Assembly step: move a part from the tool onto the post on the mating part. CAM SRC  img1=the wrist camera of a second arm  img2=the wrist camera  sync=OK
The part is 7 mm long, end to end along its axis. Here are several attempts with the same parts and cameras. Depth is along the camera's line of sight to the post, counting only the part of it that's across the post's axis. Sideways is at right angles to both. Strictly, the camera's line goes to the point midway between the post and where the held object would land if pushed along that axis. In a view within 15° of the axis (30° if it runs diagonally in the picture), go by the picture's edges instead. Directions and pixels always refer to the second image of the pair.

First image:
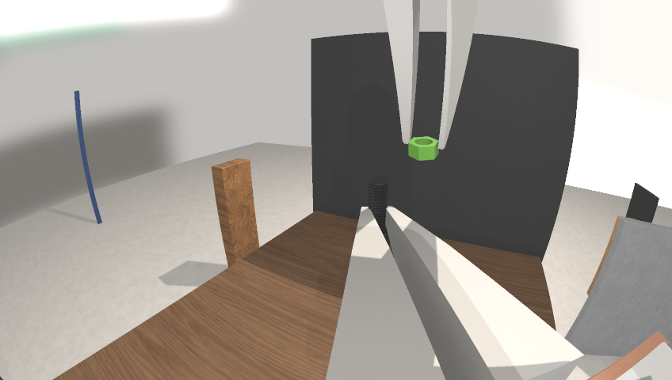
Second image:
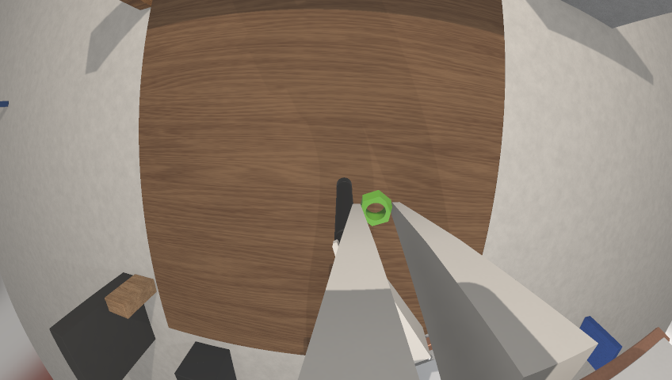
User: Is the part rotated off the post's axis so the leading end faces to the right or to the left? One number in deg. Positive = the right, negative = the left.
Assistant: 4
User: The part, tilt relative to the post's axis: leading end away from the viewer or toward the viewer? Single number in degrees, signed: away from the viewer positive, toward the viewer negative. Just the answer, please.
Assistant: -4
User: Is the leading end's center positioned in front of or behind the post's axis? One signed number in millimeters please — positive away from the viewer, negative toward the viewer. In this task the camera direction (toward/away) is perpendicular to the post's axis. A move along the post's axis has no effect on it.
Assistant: -30.3

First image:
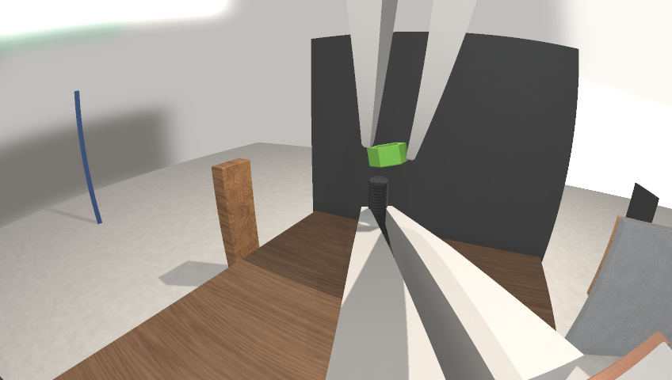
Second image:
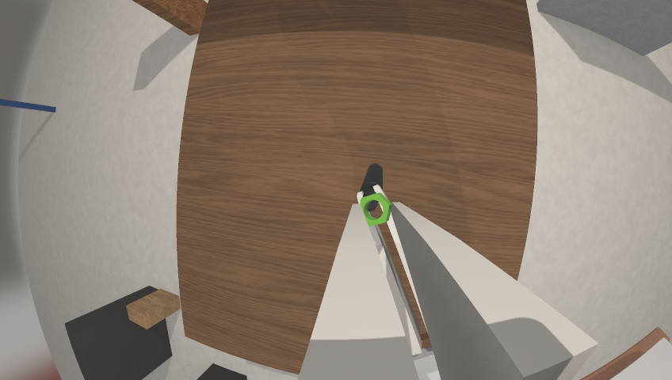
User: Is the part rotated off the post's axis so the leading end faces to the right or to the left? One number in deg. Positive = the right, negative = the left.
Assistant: 14
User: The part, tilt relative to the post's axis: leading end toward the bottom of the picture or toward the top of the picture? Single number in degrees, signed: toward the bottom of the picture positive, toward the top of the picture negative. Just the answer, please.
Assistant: 10
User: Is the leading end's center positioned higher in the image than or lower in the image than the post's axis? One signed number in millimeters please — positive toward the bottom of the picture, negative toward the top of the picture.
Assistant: 0.1

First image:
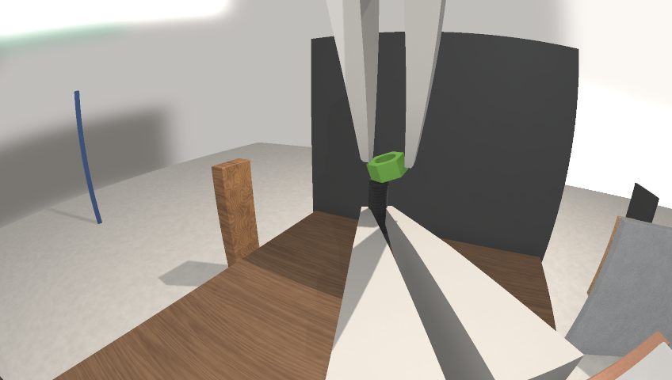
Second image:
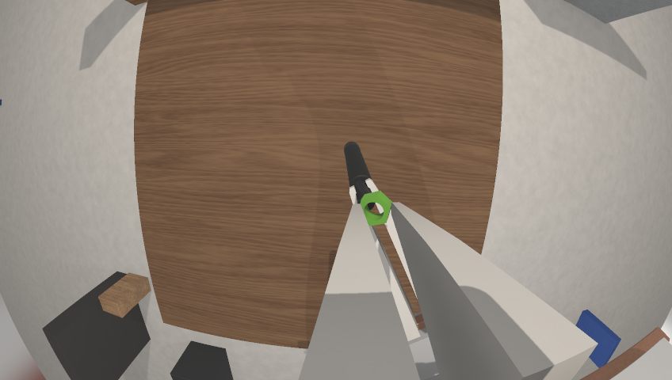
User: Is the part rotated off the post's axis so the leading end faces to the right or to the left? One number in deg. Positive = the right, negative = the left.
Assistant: 18

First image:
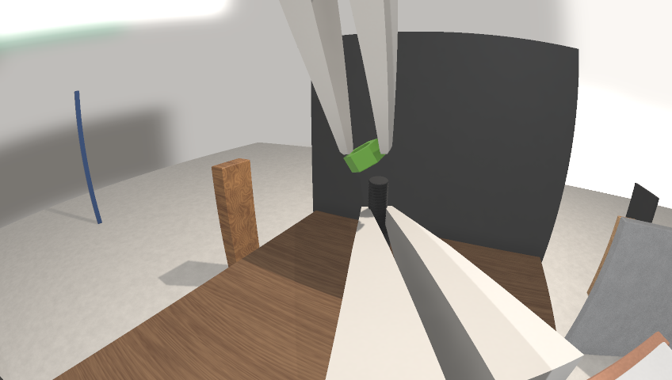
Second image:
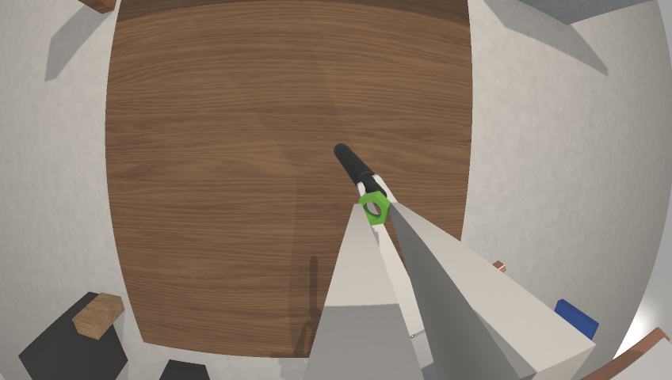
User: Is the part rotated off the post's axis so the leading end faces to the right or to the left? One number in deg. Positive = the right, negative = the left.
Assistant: 32
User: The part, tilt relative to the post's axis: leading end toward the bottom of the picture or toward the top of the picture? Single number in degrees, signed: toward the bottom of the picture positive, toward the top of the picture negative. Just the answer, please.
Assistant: -1
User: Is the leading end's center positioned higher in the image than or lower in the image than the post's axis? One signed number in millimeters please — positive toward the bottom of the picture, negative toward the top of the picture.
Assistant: 1.1

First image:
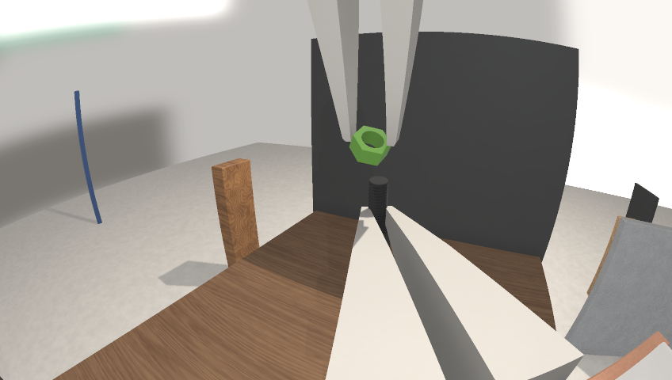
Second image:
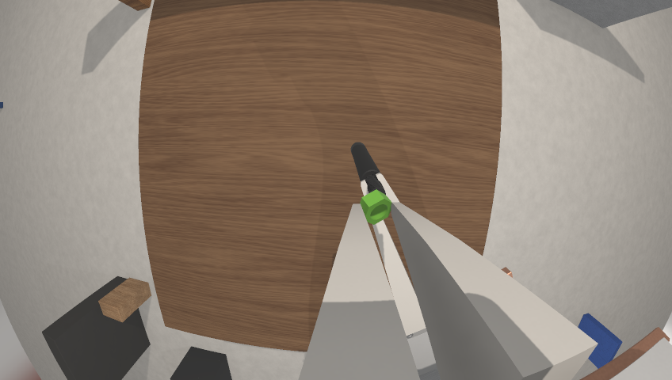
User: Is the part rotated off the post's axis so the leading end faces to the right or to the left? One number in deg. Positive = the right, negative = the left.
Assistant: -14
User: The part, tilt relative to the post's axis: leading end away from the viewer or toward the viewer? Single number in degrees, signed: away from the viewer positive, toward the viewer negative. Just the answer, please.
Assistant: -27
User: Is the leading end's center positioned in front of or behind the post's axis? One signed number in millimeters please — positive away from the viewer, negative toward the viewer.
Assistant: -2.4
